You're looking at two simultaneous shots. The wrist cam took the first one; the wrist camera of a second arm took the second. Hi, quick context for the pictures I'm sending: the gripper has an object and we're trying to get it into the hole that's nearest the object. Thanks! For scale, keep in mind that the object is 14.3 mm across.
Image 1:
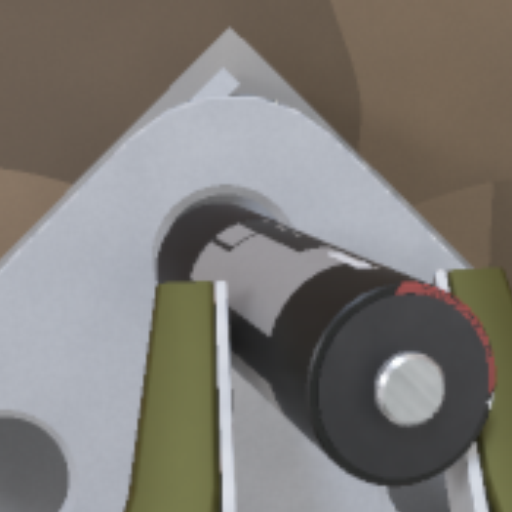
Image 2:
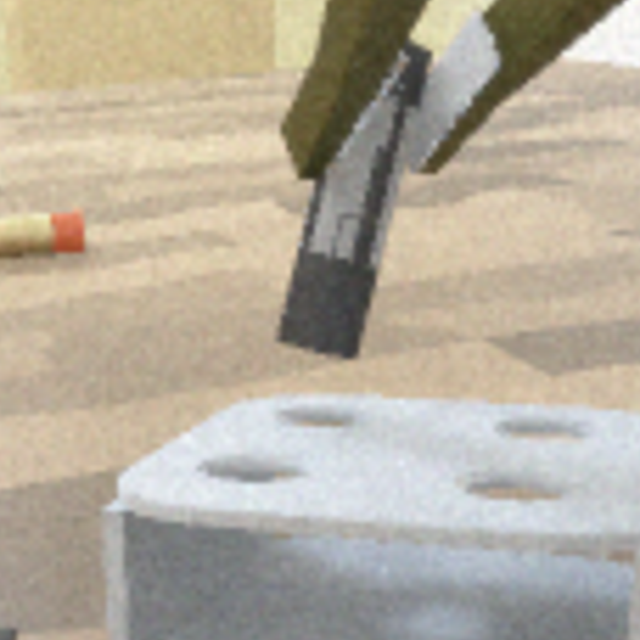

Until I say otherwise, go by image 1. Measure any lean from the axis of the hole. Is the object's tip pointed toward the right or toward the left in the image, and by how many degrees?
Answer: Toward the left, 15.4°
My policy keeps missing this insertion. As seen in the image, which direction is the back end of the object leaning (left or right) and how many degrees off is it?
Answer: Right, 15.4 degrees
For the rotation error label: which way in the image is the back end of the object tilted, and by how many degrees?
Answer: Right, 15.4°
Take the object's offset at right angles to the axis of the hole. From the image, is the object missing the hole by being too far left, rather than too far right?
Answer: Yes
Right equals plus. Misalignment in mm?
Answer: -0.9 mm
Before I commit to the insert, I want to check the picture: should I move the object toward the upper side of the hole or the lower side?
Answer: Move it toward the lower side in the picture.
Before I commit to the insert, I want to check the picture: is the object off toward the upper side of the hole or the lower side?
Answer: It's off toward the upper side in the picture.
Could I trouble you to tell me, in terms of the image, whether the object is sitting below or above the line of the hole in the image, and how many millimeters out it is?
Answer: Above, 1.0 mm
